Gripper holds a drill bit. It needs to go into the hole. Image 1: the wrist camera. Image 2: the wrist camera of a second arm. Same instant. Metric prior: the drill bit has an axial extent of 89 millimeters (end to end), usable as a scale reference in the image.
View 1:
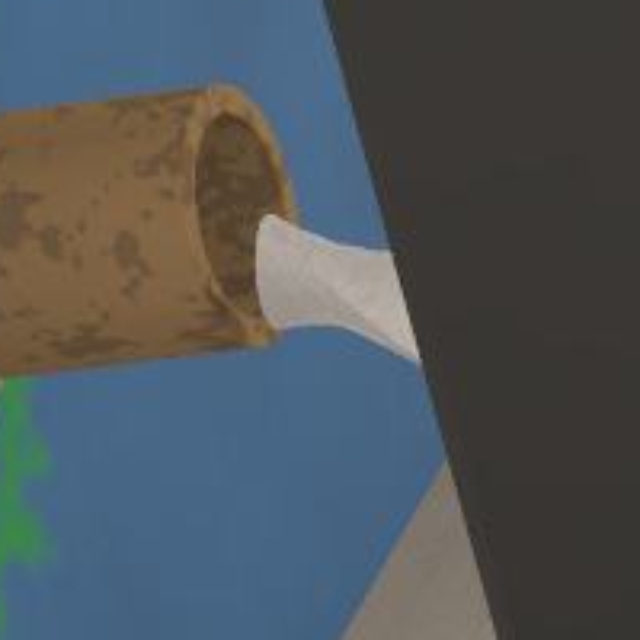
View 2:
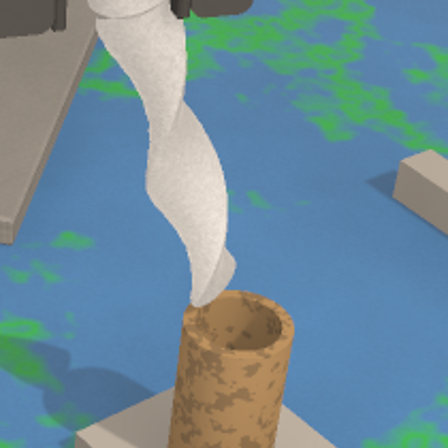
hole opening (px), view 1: (243, 215)
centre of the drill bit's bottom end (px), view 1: (273, 272)
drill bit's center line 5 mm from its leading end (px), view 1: (360, 288)
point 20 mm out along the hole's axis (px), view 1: (568, 175)
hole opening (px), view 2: (238, 323)
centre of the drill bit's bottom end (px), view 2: (213, 281)
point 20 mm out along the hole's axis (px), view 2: (256, 205)
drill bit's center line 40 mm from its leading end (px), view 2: (149, 57)
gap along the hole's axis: 3 mm
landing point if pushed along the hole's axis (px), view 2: (210, 300)
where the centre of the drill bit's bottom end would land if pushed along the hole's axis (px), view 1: (215, 279)
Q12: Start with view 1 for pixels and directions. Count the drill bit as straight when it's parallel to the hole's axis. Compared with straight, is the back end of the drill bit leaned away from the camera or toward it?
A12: Away from the camera
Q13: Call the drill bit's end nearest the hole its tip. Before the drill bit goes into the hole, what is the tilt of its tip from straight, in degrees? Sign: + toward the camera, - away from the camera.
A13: +7°
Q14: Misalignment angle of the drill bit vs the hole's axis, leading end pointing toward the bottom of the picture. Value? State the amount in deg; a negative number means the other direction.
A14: -18
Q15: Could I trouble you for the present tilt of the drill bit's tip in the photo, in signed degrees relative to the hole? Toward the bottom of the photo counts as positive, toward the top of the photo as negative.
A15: -18°
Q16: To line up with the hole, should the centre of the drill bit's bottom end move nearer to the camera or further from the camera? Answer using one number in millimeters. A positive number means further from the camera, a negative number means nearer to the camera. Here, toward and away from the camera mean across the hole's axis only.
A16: 5
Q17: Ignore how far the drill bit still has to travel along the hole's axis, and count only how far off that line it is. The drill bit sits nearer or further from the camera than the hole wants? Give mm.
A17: Nearer, 5 mm.
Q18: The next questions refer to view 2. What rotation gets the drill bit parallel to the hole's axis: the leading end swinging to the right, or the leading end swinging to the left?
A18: left
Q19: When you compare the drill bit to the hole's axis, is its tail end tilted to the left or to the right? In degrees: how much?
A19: left, 17 deg
